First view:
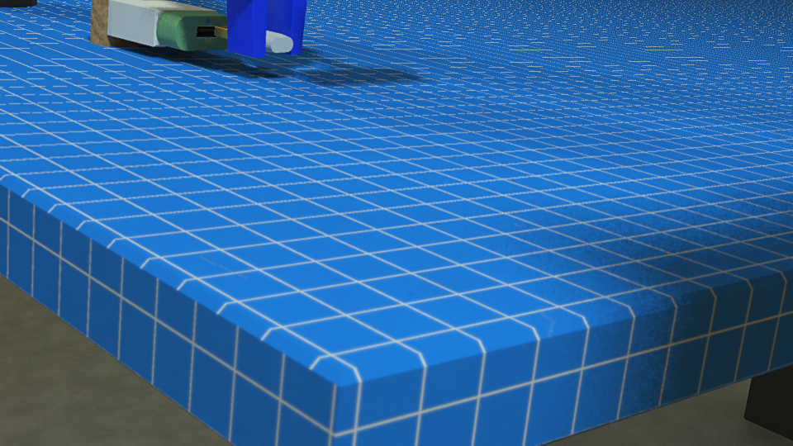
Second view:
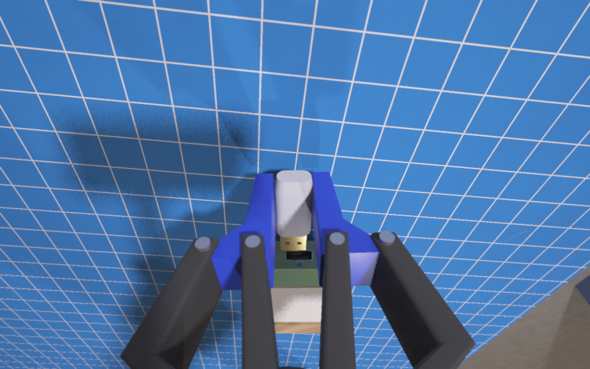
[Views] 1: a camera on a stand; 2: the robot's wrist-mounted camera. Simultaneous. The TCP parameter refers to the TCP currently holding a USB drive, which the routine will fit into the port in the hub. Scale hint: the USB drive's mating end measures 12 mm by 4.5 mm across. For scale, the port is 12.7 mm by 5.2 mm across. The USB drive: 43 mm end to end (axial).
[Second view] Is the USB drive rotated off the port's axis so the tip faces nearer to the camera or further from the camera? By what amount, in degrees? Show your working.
If it were straight, the USB drive would be seen about 37° from end-on
It's seen about 37° from end-on
Its rear end leans 37 - 37 = 0°
Answer: 0°
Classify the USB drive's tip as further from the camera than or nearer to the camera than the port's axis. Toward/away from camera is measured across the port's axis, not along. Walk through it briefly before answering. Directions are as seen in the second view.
The second view: tip at (293, 246), port at (299, 255)
The first view: tip at (224, 30), port at (207, 31)
Let g be the gap along the axis, d the offset away from the second view's camera, and s the offset to the right in the second view
s ≈ -2.7 mm
In the second view it looks 3.9 mm out along the axis: 0.58 g + 0.81 d + 0.01 s = 3.9
In the first view it looks -2.4 mm across the axis (down is positive): 0.98 d + 0.21 s = -2.4
Solving: g = 9.4 mm, d = -1.9 mm
Answer: Nearer
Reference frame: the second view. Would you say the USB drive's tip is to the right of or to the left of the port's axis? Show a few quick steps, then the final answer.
Tip at (293, 246), port at (299, 255)
Gap along the axis ≈ 9.5 mm
Pushed straight in, it lands at (293, 258)
Its miss has a component of 5.5 px to the left
Scale that way ≈ 2.01 px/mm
Offset = 5.5 / 2.01 = 2.7 mm
Answer: Left
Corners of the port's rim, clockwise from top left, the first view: (197, 26), (217, 26), (217, 37), (196, 37)
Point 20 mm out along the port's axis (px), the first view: (233, 38)
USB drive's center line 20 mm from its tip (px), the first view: (250, 37)
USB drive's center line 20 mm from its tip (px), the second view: (293, 218)
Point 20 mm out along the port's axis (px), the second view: (298, 229)
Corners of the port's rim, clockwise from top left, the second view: (286, 251), (311, 251), (312, 259), (286, 259)
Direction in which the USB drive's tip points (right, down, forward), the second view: [-0.01, 0.76, 0.66]
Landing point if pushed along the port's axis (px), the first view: (211, 27)
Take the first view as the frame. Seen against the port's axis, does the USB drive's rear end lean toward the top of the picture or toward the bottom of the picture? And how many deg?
1° down
